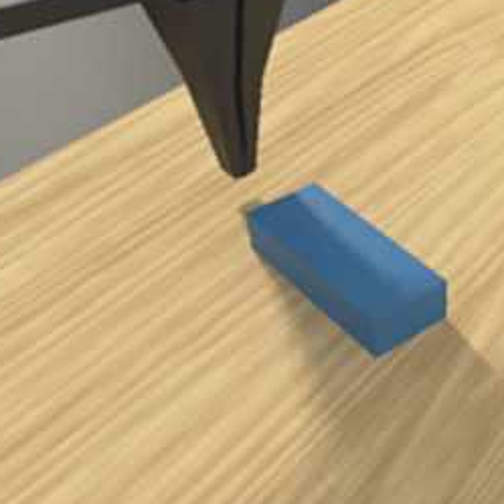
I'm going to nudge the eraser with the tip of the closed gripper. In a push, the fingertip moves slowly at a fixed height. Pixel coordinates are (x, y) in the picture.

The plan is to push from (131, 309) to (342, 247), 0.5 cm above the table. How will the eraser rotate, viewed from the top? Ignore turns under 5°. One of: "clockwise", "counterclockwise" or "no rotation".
clockwise
